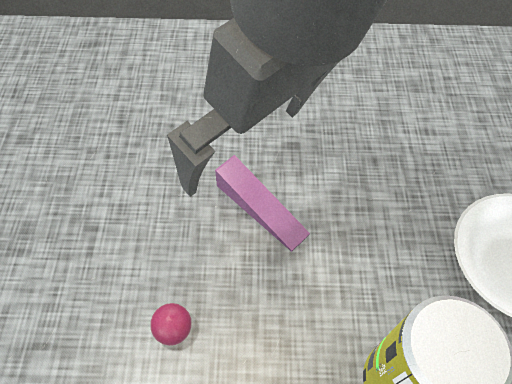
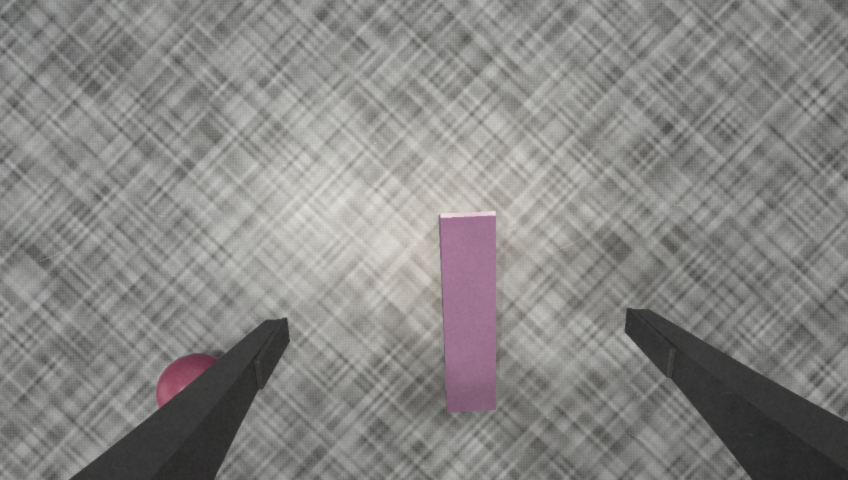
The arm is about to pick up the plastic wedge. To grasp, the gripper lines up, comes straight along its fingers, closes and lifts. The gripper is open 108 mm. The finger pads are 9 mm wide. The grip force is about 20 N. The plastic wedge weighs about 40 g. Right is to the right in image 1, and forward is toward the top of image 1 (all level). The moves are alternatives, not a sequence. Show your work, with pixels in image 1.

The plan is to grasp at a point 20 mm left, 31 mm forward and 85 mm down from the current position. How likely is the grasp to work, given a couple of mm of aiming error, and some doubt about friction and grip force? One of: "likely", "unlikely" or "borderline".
Open fingertips: (183, 208) and (262, 145)
Their height above the table: 13 mm
Way in: clear.
The fingers overlap it by 16 mm from their tips.
Width at the pads: 25 mm
Once gripped, the pads press on it head-on.
Weight: about 40 g
Center of mass: (251, 195)
The pads can hold that.
Answer: likely

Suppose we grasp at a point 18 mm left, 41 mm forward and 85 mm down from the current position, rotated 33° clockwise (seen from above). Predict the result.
Open fingertips: (173, 175) and (278, 159)
Their height above the table: 13 mm
Way in: clear.
The fingers overlap it by 19 mm from their tips.
They meet a corner or a slope.
That's too steep for friction to hold.
Answer: It slips out as the fingers close.

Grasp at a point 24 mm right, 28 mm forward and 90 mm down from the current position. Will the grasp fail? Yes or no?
Open fingertips: (228, 214) and (303, 151)
Their height above the table: 8 mm
Way in: clear.
The fingers overlap it by 13 mm from their tips.
Width at the pads: 25 mm
Once gripped, the pads press on it head-on.
Weight: about 40 g
Center of mass: (251, 195)
The pads can hold that.
Answer: No

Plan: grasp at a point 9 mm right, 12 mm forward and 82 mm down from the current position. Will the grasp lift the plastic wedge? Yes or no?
Open fingertips: (211, 224) and (290, 158)
Their height above the table: 16 mm
Way in: clear.
The fingers overlap it by 4 mm from their tips.
Width at the pads: 25 mm
Once gripped, the pads press on it head-on.
Weight: about 40 g
Center of mass: (251, 195)
The pads can hold that.
Answer: Yes

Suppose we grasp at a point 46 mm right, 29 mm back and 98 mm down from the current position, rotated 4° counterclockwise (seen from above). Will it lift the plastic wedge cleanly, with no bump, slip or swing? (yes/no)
Open fingertips: (254, 275) and (324, 199)
Their height above the table: 0 mm
Way in: a finger hits the table at (328, 201).
Answer: no

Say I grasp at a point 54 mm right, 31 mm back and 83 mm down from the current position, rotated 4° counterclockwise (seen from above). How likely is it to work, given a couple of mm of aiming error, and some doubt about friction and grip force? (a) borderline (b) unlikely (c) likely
Open fingertips: (263, 270) and (334, 192)
Their height above the table: 15 mm
Way in: clear.
Between the pads: nothing. They close 10 mm short of it.
Answer: b

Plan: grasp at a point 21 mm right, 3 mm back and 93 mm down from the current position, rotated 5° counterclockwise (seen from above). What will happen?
Open fingertips: (228, 247) and (298, 174)
Their height above the table: 6 mm
Way in: clear.
The fingers overlap it by 10 mm from their tips.
Width at the pads: 26 mm
Once gripped, the pads press on it head-on.
Weight: about 40 g
Center of mass: (251, 195)
The pads can hold that.
Answer: It's held firmly, and lifts cleanly.
